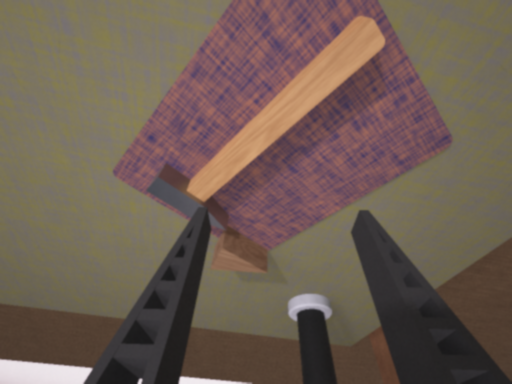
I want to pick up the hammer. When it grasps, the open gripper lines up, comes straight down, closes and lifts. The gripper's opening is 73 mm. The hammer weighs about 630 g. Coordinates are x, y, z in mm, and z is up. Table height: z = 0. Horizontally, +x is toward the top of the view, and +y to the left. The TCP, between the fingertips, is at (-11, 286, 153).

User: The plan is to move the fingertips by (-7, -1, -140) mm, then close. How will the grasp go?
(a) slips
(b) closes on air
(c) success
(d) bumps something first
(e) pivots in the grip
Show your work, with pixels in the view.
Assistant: Open fingertips: (236, 119) and (311, 120)
Their height above the table: 13 mm
Way in: clear.
The fingers overlap it by 8 mm from their tips.
Width at the pads: 52 mm
Once gripped, the pads press on it about 30° from head-on.
Weight: about 630 g
Center of mass: (195, 189), 130 mm horizontally from the middle of where it's gripped
That's more twist than the pads can resist.
Answer: e

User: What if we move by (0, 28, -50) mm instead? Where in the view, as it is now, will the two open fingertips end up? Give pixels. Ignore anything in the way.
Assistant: (182, 163) and (290, 164)

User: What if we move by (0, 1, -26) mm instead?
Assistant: (215, 187) and (339, 189)
